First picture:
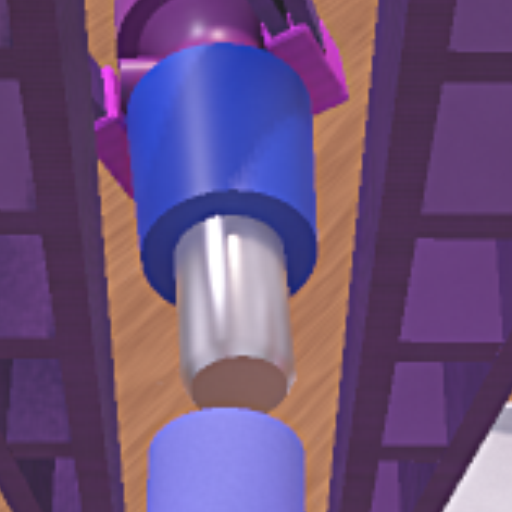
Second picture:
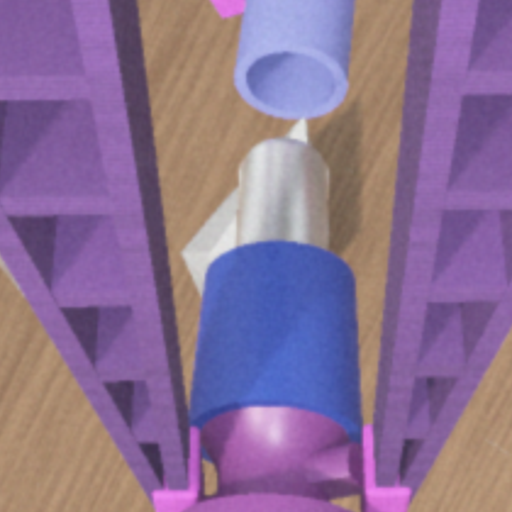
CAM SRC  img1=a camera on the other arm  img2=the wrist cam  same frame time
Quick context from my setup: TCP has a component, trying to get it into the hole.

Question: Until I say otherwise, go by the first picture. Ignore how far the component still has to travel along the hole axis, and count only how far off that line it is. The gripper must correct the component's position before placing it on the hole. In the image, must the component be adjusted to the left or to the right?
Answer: To the left

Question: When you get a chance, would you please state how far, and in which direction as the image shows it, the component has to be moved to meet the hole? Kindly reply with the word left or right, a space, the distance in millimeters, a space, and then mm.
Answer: left 1.4 mm

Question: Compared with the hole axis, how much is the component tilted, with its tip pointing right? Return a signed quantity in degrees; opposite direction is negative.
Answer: 3

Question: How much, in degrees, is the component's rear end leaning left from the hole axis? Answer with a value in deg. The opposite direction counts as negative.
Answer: 3

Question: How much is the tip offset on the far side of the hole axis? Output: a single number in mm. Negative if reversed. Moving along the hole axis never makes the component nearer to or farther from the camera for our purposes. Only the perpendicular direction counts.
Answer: 3.1

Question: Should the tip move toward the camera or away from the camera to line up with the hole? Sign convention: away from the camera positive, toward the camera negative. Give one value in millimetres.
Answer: -3.1

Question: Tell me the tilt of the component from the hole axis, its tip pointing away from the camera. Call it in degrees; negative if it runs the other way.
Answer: -2

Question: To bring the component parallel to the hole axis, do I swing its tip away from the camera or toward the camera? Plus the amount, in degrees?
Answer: Away, 2 degrees
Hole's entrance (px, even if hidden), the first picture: [226, 456]
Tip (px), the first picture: [239, 389]
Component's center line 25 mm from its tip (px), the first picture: [227, 235]
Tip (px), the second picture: [284, 161]
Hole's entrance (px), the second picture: [290, 82]
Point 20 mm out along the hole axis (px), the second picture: [277, 190]
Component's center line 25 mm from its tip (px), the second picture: [279, 303]
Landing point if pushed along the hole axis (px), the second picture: [292, 97]
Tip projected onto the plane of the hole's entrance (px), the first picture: [238, 473]
